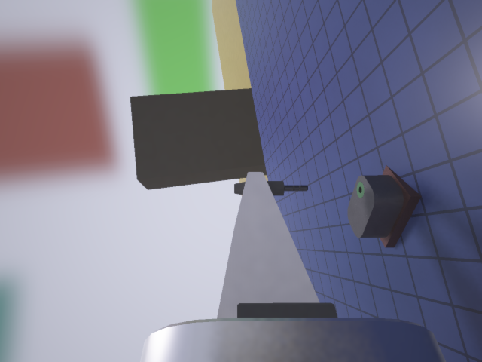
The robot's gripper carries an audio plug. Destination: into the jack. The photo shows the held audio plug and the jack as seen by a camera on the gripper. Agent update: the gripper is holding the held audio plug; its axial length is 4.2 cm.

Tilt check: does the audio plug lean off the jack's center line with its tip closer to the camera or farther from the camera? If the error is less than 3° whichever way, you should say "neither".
neither
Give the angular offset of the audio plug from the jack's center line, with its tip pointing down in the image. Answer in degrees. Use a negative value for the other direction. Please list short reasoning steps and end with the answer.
Tip at x=307, y=188
30 mm back along its center line: x=255, y=188
If it were straight, that would be at x=255, y=188
The difference has a component of 0.0 px up in the image
At about 1.76 px/mm, that's 0.0 / 1.76 = 0.0 mm
Its back end leans asin(0.0 / 30) = 0° that way
Final answer: 0
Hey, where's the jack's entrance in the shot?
x=360, y=189
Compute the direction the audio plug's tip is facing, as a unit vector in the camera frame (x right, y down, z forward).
[1.00, -0.01, 0.02]
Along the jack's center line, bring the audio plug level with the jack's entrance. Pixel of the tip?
x=359, y=187
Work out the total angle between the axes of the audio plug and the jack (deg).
0
